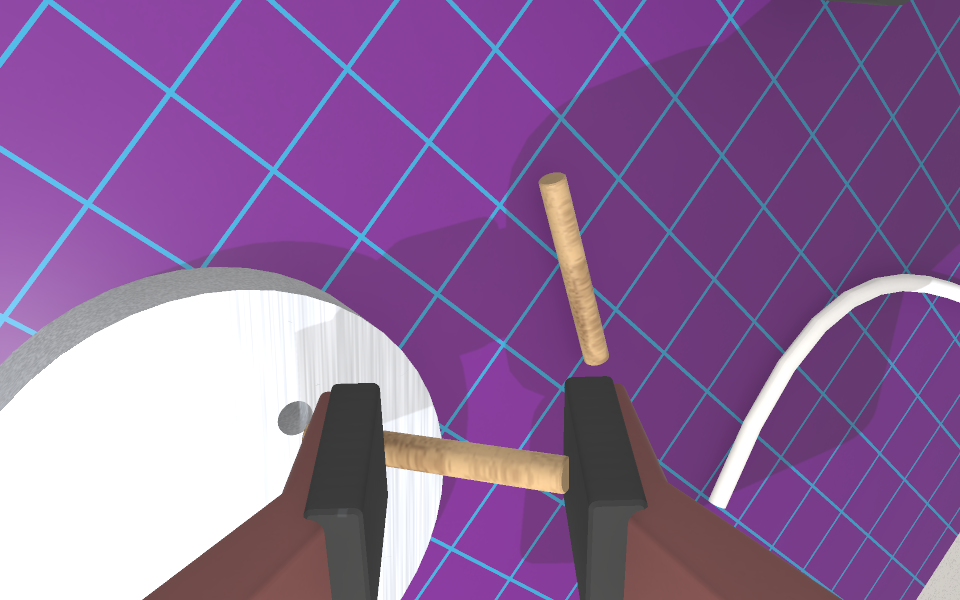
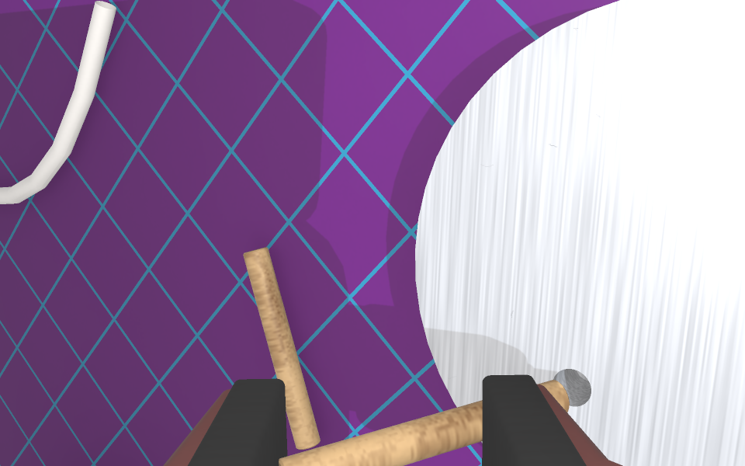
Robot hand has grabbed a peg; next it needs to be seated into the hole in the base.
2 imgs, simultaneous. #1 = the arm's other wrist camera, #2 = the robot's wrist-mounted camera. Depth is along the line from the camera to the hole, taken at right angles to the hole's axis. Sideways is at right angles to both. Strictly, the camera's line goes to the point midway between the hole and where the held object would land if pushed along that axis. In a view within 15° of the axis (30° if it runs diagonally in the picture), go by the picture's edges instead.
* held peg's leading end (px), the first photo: (310, 437)
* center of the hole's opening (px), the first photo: (295, 418)
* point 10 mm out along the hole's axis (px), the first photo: (320, 444)
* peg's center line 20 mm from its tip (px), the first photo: (424, 454)
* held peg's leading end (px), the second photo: (559, 397)
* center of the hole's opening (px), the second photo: (571, 387)
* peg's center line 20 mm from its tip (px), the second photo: (439, 433)
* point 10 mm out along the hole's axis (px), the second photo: (549, 412)
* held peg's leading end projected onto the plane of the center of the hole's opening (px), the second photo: (571, 383)
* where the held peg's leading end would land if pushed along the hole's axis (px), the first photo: (295, 421)

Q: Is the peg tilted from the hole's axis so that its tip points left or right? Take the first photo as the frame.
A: left

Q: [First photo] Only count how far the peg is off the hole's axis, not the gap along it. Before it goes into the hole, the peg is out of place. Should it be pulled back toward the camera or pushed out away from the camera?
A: Pulled back

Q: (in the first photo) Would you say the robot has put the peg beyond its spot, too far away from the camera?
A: Yes

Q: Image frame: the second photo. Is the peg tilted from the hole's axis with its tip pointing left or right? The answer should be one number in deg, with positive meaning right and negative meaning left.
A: +34
